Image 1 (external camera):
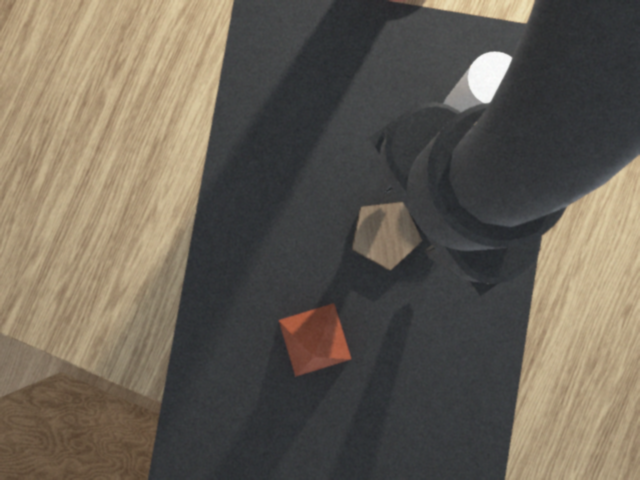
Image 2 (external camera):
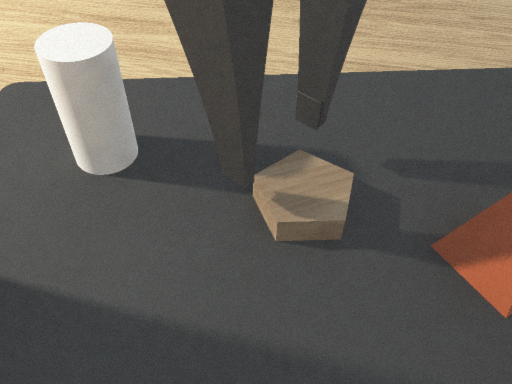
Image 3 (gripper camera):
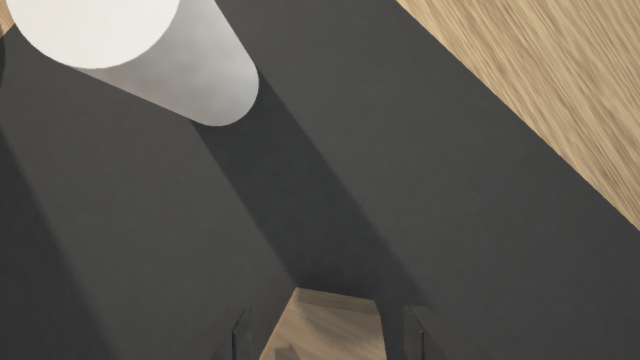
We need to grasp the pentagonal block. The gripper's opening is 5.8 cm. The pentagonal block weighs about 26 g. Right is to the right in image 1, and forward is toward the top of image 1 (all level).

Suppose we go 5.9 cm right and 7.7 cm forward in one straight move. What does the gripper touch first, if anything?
The cylinder
